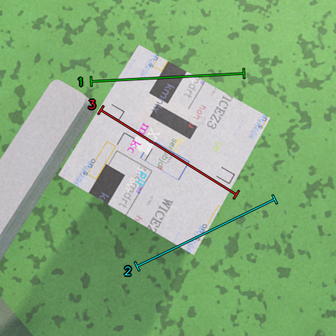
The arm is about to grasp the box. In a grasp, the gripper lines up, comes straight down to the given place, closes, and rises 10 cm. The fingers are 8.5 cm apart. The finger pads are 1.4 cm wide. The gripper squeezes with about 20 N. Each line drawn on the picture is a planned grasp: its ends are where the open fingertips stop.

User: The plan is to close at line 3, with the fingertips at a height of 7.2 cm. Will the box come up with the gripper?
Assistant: Yes.
